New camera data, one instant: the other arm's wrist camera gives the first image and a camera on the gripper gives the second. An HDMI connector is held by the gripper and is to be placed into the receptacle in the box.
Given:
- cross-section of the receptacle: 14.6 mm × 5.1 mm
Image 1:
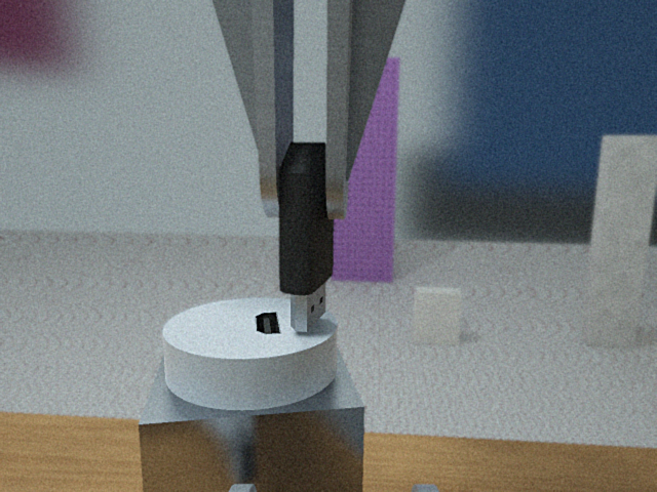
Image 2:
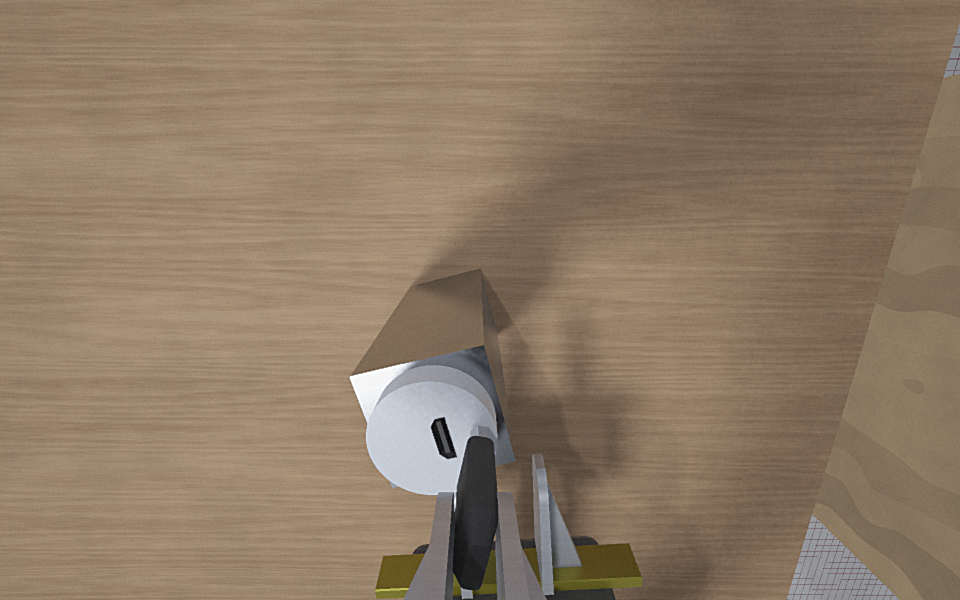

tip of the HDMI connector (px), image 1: [307, 321]
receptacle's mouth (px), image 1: [267, 322]
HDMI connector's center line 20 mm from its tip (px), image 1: [307, 235]
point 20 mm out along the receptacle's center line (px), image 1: [265, 239]
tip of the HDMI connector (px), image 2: [474, 445]
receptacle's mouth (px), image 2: [442, 439]
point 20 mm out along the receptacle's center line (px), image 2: [436, 486]
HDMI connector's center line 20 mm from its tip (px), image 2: [474, 494]
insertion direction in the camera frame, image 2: [0.00, -0.29, 0.96]
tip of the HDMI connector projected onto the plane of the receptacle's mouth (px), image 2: [474, 442]
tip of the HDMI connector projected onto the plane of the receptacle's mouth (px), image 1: [307, 326]

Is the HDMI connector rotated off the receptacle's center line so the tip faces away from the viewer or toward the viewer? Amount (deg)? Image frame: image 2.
0 degrees

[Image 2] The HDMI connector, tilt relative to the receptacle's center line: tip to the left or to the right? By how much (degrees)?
0 degrees

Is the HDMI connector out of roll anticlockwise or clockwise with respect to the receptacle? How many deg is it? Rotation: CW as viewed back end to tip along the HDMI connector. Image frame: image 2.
26 degrees clockwise

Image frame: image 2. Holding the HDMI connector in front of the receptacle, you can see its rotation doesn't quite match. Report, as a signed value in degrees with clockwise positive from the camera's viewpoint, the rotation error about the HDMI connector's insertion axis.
+26 degrees
